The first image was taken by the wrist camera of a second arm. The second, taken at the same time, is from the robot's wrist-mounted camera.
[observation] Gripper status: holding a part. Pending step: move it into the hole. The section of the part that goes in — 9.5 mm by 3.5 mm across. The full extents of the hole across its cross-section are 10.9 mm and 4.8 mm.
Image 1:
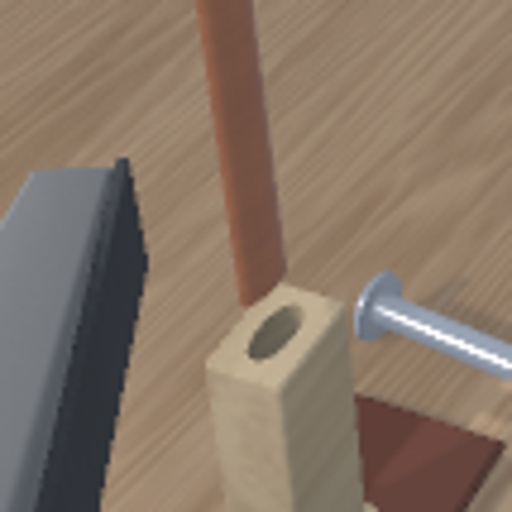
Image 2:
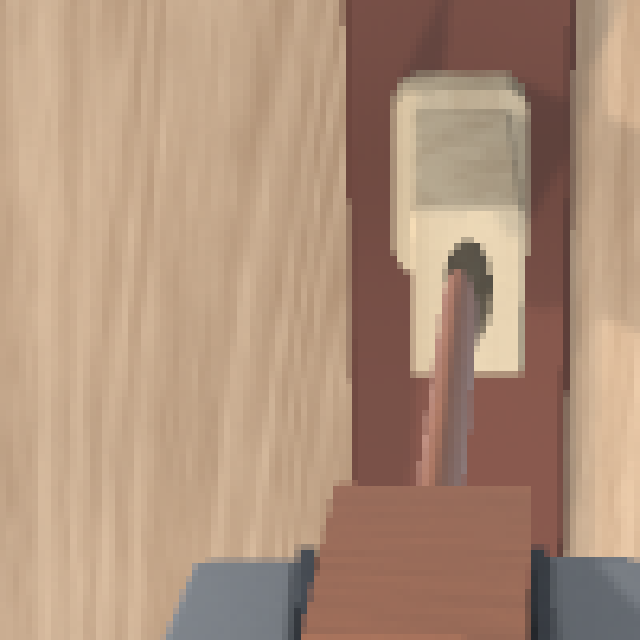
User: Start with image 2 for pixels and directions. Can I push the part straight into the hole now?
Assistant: No. Tilt the part's rear end 2 degrees right and 3 degrees to the far side, pivoting on its tip. Shift the part 1.0 mm right. Then slide it straight in.

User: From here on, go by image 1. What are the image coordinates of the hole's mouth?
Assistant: (276, 332)

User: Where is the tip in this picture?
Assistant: (263, 284)

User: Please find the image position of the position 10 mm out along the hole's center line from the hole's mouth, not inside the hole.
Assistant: (268, 270)

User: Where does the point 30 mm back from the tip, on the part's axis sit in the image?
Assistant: (234, 73)

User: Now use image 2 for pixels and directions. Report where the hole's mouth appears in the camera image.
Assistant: (467, 293)

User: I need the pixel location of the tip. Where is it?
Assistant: (458, 318)

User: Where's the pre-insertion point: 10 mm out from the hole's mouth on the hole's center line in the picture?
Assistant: (469, 327)

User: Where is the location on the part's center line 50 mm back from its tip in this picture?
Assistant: (439, 507)

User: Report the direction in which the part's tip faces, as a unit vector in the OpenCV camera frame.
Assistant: [0.07, -0.36, 0.93]

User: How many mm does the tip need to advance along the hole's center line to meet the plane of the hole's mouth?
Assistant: 7.5 mm

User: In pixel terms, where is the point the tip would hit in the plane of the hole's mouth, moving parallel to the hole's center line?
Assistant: (457, 293)

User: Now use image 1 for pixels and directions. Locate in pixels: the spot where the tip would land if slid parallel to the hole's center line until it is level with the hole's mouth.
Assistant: (269, 329)
